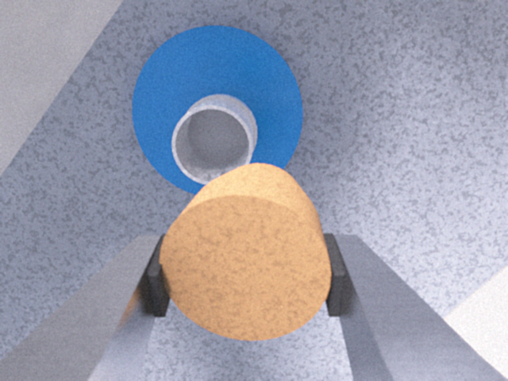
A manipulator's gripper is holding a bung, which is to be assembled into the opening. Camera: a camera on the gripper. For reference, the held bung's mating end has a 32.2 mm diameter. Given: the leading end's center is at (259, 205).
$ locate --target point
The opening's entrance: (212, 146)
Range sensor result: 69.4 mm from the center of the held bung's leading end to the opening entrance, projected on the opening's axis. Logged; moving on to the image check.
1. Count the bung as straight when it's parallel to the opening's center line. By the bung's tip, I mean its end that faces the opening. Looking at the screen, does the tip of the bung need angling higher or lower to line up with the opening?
Lower

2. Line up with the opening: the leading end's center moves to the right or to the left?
Left

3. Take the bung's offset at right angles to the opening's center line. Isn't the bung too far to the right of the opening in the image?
Yes

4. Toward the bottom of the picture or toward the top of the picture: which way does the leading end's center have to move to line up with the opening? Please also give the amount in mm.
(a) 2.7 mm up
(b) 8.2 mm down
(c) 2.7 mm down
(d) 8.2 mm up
a

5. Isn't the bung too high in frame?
No
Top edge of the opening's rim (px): (211, 109)
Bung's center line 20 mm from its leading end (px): (250, 243)
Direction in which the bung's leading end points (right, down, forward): [0.11, -0.39, 0.91]
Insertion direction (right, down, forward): [0.01, -0.30, 0.95]
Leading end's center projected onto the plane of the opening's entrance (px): (258, 152)
